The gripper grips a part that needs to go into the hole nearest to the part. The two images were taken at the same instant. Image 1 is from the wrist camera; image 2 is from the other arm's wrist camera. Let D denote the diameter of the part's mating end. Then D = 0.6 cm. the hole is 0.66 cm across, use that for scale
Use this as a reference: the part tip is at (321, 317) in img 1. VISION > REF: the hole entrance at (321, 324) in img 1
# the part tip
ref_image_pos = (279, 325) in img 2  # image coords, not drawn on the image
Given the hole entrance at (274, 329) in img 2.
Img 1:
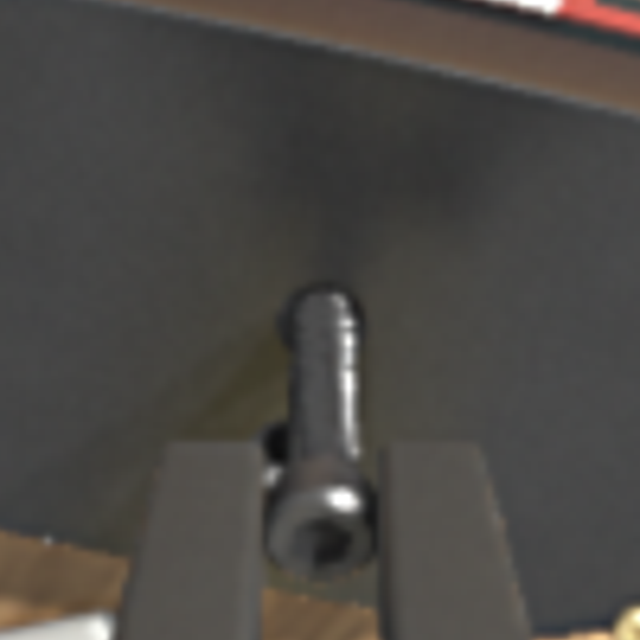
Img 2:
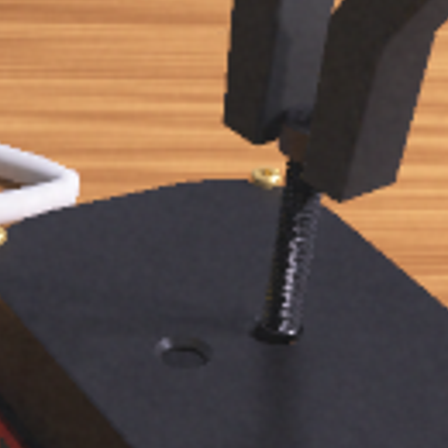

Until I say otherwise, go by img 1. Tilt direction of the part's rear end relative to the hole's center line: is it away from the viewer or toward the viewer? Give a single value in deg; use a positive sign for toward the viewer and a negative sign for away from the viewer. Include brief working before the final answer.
Tip at (321, 317)
30 mm back along its center line: (320, 494)
If it were straight, that would be at (291, 495)
The difference has a component of 5.8 px toward the viewer
At about 9.81 px/mm, that's 5.8 / 9.81 = 0.6 mm
Its rear end leans asin(0.6 / 30) = 1° that way, so its tip points away from the viewer
Answer: 1

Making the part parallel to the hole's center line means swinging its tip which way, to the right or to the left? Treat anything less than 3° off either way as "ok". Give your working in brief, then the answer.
Tip at (321, 317)
30 mm back along its center line: (320, 494)
If it were straight, that would be at (291, 495)
The difference has a component of 28.8 px to the right
At about 12.1 px/mm, that's 28.8 / 12.1 = 2.4 mm
Its rear end leans asin(2.4 / 30) = 5° that way, so its tip points to the left
Answer: Right

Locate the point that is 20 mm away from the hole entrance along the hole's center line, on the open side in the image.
(302, 437)

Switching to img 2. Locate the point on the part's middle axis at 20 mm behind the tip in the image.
(298, 215)

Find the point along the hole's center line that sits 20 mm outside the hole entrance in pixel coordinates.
(284, 214)

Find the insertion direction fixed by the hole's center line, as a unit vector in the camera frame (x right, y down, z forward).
[-0.05, 0.83, 0.55]

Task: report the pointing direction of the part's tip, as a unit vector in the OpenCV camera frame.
[-0.11, 0.79, 0.60]

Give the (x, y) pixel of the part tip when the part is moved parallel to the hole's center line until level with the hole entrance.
(279, 327)

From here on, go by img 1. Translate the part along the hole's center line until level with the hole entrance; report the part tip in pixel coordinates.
(322, 315)

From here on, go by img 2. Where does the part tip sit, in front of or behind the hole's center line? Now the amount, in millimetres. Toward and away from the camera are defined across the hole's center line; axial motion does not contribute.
Behind, 0.7 mm

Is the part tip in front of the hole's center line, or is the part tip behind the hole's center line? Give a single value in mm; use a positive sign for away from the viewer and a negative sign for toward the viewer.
0.7
